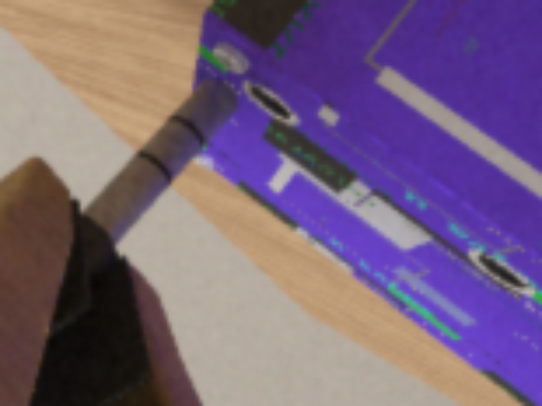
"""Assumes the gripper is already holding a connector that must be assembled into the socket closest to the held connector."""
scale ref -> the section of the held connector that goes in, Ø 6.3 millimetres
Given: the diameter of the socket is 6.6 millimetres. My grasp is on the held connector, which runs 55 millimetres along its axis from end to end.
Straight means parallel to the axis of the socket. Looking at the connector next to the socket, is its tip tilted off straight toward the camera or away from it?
Its tip is tilted off away from the camera.
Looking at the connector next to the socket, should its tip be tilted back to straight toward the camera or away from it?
Its tip should be tilted back toward the camera.
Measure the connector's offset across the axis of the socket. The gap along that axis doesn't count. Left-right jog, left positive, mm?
-6 mm
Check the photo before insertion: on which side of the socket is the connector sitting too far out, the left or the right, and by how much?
The left, 6 mm
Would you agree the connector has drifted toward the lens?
No
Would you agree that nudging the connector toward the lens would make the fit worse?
No
